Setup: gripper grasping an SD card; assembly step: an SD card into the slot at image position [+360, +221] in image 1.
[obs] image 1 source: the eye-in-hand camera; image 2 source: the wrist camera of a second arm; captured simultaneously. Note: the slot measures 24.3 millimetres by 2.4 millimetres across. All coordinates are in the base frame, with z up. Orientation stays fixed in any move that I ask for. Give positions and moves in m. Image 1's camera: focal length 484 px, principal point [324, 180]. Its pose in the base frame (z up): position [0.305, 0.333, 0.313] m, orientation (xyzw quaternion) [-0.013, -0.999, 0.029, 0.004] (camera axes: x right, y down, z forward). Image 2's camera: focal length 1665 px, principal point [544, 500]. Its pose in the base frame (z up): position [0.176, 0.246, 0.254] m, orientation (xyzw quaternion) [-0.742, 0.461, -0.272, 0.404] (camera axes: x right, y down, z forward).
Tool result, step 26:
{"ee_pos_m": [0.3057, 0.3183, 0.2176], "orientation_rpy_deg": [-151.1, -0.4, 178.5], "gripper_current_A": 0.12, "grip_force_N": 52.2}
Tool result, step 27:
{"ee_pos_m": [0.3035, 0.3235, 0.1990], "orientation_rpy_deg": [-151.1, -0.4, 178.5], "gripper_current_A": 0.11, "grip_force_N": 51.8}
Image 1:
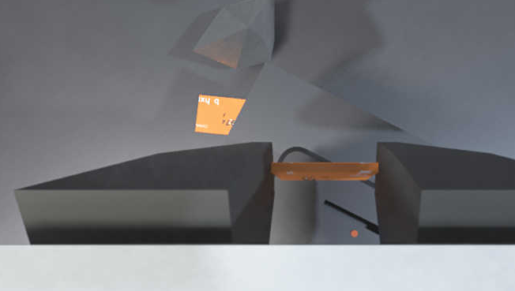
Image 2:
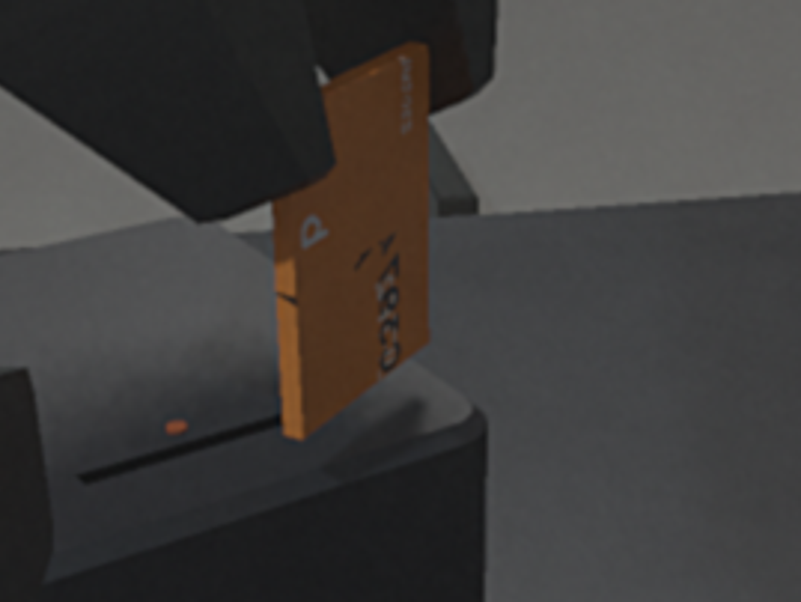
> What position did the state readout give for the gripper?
[0.3035, 0.3235, 0.1990]
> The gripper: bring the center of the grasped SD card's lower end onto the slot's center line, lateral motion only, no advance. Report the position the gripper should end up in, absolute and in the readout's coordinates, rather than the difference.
[0.2930, 0.3367, 0.1990]
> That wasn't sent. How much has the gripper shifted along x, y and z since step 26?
[-0.0022, 0.0052, -0.0186]
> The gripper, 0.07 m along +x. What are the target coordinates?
[0.3735, 0.3235, 0.1990]
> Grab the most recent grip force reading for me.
51.8 N
